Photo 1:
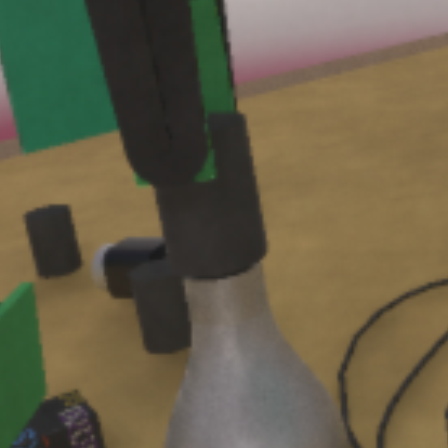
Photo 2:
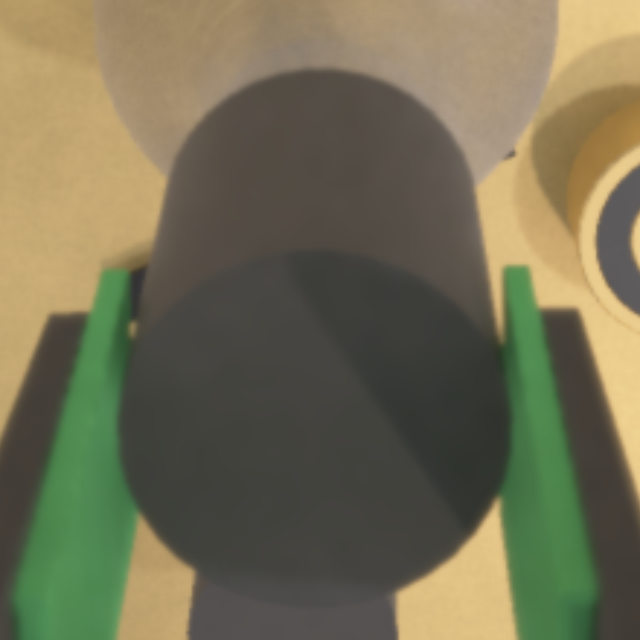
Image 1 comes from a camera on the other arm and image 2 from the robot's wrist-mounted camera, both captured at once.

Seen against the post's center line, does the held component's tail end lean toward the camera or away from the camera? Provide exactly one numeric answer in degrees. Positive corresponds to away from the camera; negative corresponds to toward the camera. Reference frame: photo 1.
0.0
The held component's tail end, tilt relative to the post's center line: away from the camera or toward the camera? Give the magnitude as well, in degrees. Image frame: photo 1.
0.0 degrees
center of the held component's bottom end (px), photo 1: (219, 258)
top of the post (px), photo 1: (221, 263)
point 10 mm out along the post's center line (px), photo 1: (213, 222)
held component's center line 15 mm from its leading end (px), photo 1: (207, 196)
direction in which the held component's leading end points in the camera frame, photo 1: [0.12, 0.96, 0.25]
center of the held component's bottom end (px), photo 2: (320, 216)
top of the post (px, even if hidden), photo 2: (321, 206)
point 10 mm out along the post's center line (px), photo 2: (319, 263)
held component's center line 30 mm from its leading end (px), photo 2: (315, 418)
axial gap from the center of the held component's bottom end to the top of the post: 1 mm
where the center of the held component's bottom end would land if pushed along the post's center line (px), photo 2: (321, 209)
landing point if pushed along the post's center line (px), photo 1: (220, 263)
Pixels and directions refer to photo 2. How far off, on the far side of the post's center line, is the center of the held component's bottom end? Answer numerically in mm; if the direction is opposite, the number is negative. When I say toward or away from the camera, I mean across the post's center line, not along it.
0
